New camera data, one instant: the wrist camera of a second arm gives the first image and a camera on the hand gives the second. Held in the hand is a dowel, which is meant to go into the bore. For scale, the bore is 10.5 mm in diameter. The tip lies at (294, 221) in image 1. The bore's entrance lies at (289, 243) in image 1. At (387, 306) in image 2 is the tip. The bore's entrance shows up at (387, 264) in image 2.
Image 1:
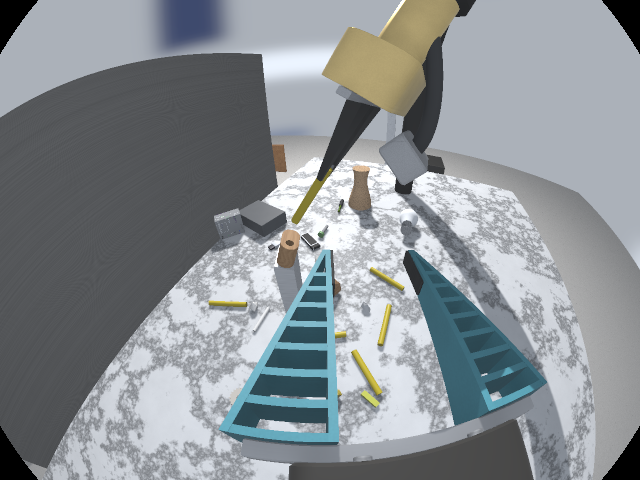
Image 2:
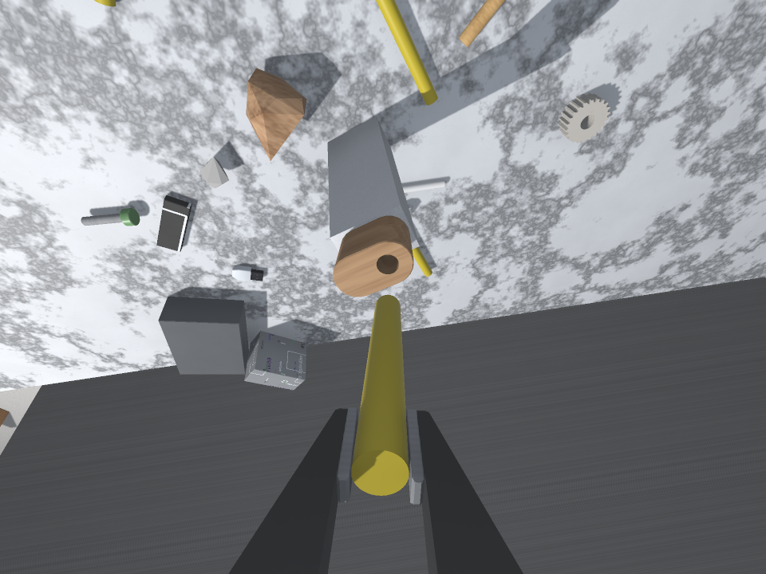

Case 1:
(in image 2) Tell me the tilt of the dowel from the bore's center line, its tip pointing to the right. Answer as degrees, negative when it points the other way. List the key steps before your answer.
Tip at (387, 306)
50 mm back along its center line: (384, 381)
If it were straight, that would be at (388, 421)
The difference has a component of 3.6 px to the left
At about 4.09 px/mm, that's 3.6 / 4.09 = 0.9 mm
Its tail end leans asin(0.9 / 50) = 1° that way, so its tip points to the right
So: 1
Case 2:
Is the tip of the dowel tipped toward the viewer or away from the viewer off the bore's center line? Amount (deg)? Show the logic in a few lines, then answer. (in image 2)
If it were straight, the dowel would be seen about 36° from end-on
It's seen about 21° from end-on
Its tail end leans 36 - 21 = 15° toward the viewer, so its tip points away from the viewer
So: 15 degrees away
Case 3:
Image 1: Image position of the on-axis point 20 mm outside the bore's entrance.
(292, 230)
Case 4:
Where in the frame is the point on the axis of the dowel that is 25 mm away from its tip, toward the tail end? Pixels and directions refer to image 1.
(304, 205)
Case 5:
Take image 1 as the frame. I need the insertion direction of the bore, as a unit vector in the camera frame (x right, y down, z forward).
[-0.26, 0.75, 0.61]
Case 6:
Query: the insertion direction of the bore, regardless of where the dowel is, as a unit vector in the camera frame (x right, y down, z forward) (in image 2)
[0.01, -0.53, 0.85]
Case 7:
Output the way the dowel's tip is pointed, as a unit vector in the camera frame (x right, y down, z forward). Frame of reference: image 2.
[0.03, -0.30, 0.95]
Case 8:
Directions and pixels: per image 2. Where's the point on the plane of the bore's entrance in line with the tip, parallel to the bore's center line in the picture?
(387, 264)
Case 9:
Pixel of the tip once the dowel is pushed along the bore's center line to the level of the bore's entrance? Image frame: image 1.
(289, 242)
